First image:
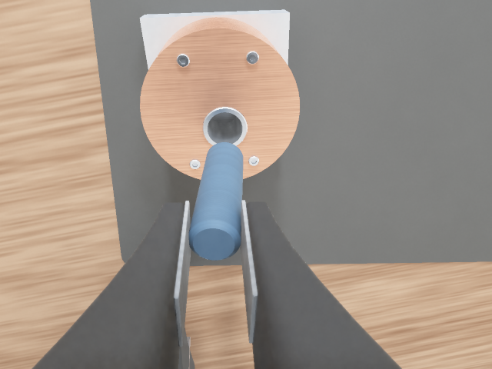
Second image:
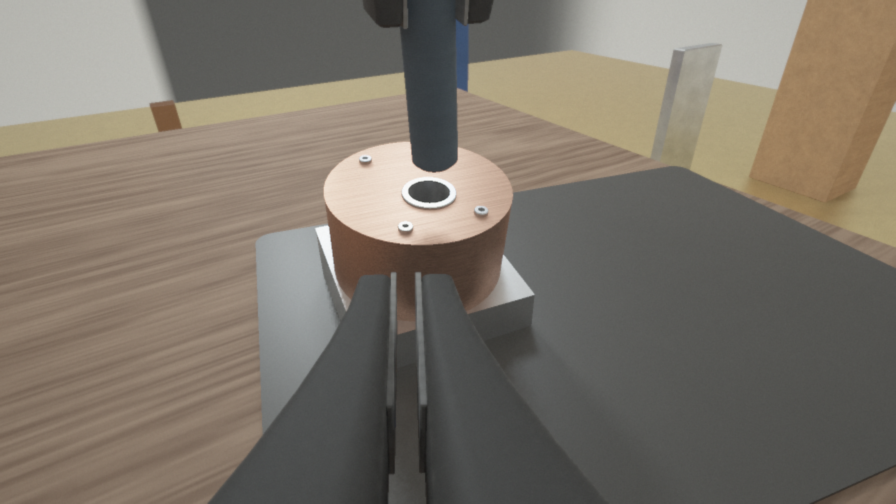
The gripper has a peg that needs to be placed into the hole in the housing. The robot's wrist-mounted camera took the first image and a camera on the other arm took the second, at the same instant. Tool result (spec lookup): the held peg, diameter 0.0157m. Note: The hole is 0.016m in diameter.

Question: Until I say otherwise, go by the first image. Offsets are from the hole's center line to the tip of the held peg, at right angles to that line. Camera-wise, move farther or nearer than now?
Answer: Nearer
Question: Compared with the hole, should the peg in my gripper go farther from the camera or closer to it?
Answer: It should go closer to the camera.
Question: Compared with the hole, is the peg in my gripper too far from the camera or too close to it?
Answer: It's too far from the camera.
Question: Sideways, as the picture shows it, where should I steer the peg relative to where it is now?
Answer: Further right
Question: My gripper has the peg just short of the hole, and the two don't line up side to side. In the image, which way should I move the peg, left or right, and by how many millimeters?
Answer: Right, 1 mm
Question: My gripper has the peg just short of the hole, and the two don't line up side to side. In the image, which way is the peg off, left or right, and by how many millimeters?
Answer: Left, 1 mm
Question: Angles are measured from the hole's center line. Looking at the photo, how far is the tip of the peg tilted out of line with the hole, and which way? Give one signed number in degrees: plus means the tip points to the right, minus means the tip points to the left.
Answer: 5°
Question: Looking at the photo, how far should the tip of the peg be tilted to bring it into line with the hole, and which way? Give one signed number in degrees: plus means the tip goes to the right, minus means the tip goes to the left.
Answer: -5°
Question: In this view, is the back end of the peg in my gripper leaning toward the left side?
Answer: Yes
